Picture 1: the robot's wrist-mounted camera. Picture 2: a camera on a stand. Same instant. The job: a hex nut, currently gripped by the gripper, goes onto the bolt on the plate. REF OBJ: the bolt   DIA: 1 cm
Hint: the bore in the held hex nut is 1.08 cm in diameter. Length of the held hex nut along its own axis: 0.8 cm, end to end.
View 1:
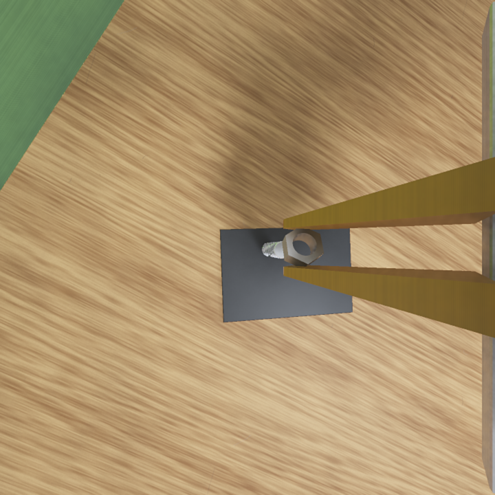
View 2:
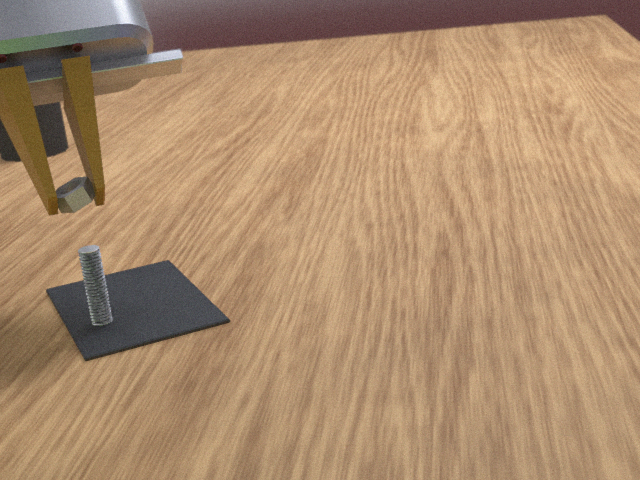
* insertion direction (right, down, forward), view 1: [-0.13, 0.00, 0.99]
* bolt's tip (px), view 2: (88, 248)
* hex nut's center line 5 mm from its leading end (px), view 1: (302, 246)
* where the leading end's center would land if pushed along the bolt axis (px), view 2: (88, 247)
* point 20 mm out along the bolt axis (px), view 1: (293, 250)
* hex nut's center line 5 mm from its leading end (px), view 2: (73, 193)
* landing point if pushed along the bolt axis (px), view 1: (286, 250)
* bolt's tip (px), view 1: (282, 249)
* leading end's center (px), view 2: (79, 202)
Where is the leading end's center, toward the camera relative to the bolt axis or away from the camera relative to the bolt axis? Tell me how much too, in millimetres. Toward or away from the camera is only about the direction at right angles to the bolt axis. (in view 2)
2.4 mm away
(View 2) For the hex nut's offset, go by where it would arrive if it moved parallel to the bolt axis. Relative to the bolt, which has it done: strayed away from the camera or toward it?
away
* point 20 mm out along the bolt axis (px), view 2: (80, 206)
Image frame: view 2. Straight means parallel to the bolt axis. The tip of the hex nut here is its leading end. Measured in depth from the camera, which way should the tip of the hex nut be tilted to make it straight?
Toward the camera
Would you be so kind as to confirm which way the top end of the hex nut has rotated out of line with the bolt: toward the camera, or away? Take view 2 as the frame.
Toward
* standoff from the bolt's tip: 21.2 mm
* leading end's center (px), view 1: (299, 250)
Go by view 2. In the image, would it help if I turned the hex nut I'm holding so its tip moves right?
No
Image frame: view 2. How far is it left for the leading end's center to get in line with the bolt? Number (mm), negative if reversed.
-0.1
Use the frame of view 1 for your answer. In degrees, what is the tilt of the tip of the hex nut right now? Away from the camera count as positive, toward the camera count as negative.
+4°
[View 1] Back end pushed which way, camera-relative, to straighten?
Away from the camera.
